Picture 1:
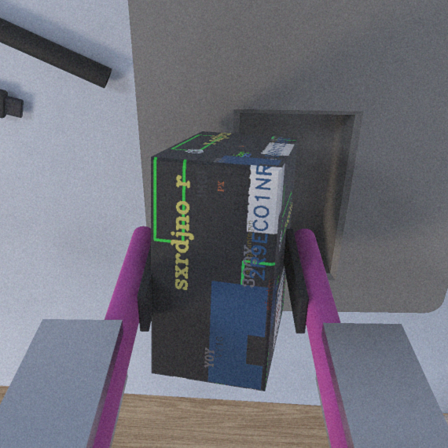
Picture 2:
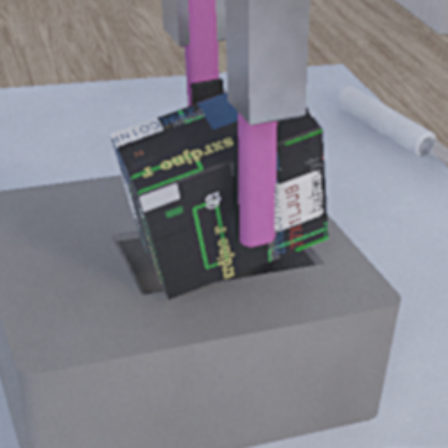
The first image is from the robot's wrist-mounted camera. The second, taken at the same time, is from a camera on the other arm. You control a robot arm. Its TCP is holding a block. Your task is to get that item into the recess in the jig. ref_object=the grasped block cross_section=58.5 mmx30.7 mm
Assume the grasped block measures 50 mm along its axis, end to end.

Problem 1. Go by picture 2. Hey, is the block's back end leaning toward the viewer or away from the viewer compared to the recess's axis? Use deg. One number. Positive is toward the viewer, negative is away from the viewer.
17

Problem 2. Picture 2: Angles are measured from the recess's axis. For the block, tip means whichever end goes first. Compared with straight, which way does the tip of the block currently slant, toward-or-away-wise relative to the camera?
Away from the camera

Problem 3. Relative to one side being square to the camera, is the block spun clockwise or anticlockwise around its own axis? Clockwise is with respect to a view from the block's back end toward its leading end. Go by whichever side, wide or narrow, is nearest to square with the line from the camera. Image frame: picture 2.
anticlockwise

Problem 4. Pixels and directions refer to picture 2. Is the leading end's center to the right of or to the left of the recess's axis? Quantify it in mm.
5.9 mm right

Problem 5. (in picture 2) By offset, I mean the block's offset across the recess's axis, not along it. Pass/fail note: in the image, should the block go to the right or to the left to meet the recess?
To the left

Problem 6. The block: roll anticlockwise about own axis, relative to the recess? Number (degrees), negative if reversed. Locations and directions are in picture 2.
0

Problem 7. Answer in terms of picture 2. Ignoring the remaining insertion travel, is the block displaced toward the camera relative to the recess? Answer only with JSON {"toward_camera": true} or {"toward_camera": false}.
{"toward_camera": true}

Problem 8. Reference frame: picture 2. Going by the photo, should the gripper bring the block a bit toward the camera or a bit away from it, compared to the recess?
A bit away from the camera, 15.5 mm.
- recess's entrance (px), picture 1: (289, 203)
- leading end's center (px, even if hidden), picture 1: (244, 221)
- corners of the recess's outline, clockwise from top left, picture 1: (239, 115), (356, 117), (331, 276), (234, 274)
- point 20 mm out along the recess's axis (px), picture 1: (296, 234)
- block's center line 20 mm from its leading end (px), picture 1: (233, 241)
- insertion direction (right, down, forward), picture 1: [0.00, -0.54, 0.84]
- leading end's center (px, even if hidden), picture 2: (233, 240)
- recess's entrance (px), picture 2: (216, 249)
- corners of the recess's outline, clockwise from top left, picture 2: (116, 236), (277, 212), (318, 261), (145, 291)
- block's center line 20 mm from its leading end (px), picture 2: (225, 199)
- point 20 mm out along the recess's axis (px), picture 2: (218, 201)
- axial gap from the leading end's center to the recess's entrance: 13.4 mm
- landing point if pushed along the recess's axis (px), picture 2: (231, 272)
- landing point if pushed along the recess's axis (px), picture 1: (243, 201)

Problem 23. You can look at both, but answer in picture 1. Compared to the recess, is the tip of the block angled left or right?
Right.
